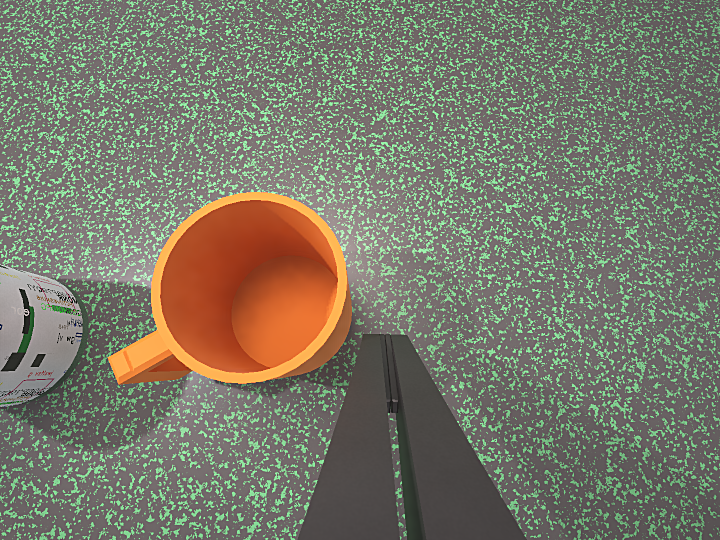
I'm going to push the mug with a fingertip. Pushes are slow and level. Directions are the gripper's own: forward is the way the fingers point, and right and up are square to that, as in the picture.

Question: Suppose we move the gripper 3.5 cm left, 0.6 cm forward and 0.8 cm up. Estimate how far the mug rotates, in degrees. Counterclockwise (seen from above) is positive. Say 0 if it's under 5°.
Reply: 0

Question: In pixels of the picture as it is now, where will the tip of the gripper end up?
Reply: [305, 314]

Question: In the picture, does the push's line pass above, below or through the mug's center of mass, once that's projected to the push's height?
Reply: Through it

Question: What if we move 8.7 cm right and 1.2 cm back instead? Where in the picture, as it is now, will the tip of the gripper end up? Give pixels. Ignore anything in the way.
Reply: [605, 359]
